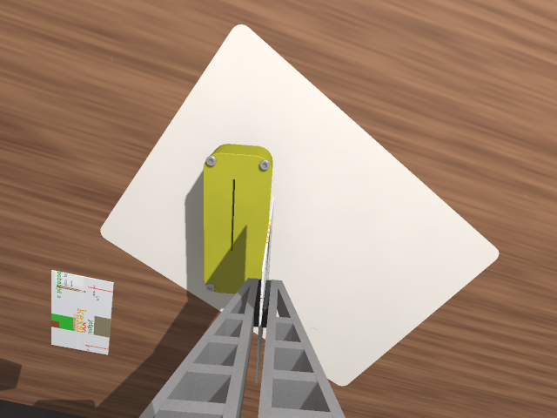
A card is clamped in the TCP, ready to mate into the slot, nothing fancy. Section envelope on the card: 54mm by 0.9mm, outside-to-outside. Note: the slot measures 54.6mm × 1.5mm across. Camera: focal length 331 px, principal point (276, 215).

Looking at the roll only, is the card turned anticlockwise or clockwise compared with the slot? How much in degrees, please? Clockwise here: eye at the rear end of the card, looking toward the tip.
anticlockwise, 1 degree
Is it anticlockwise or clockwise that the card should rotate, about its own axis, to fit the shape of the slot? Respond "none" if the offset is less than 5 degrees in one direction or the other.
none
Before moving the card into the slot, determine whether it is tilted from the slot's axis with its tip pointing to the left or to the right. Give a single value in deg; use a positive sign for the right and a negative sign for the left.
2
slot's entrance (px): (232, 216)
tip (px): (270, 237)
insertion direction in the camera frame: [0.00, -0.37, 0.93]
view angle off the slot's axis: 23 degrees
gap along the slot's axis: 29.3 mm
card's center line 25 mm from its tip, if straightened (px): (270, 256)
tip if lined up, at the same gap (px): (227, 234)
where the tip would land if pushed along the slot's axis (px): (271, 219)
